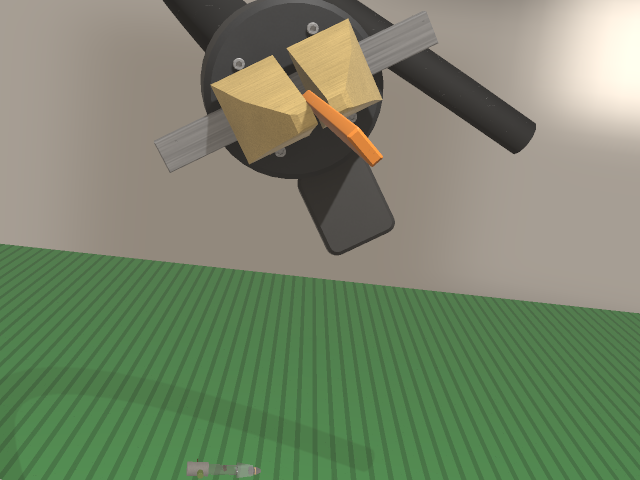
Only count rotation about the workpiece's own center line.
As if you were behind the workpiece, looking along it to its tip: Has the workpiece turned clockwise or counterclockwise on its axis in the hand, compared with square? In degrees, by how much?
16 degrees clockwise
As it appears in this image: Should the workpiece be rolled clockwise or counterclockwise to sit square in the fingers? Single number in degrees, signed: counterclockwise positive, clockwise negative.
-16
